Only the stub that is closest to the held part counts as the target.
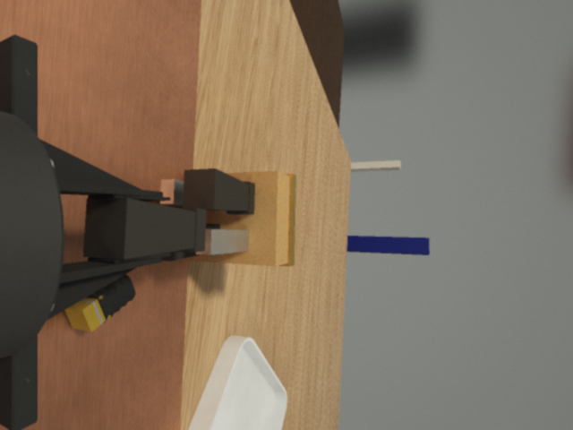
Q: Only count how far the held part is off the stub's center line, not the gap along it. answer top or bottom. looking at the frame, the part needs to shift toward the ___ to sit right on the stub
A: bottom
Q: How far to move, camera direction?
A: 1.1 mm away from the camera.
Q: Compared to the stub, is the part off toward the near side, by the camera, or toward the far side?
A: Toward the near side, 1.1 mm.
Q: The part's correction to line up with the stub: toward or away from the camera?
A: Away
